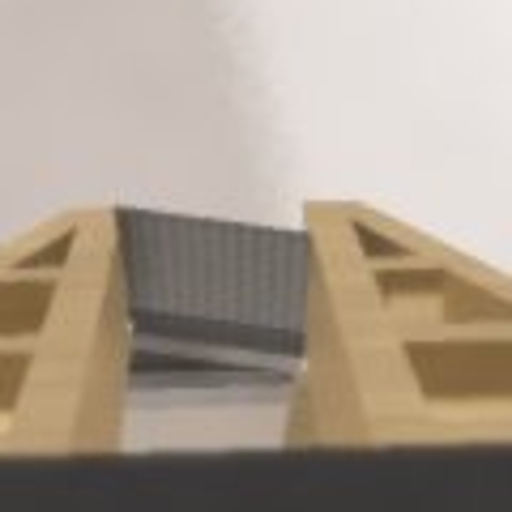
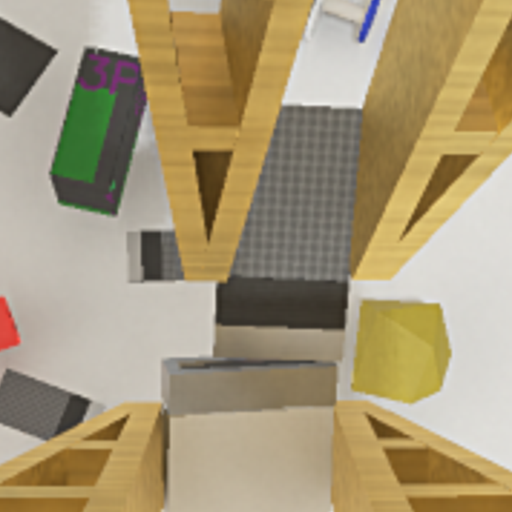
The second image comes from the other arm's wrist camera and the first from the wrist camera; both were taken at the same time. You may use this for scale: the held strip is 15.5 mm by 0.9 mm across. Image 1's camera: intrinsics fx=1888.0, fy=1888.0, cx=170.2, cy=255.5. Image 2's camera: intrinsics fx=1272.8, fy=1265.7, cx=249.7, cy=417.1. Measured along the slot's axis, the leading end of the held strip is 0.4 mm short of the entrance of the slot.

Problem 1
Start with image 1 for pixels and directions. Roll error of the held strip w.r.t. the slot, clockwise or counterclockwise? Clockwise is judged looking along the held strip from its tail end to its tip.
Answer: clockwise
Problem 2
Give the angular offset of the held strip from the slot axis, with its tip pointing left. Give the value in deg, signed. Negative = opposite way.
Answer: 1
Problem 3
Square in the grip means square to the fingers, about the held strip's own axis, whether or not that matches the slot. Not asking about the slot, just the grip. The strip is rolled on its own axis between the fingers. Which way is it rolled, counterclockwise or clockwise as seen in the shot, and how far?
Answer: Clockwise, 11°
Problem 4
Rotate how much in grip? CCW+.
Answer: +11°
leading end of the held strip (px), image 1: (218, 356)
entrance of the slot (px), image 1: (180, 359)
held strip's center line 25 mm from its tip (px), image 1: (215, 247)
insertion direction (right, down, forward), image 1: [0.06, 0.40, 0.91]
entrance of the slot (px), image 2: (249, 362)
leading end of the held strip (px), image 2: (277, 358)
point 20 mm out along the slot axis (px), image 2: (254, 196)
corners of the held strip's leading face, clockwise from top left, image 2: (213, 354), (341, 359), (342, 362), (213, 356)
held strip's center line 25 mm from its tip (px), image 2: (292, 149)
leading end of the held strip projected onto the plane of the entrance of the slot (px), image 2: (277, 361)
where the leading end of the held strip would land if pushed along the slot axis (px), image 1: (218, 358)
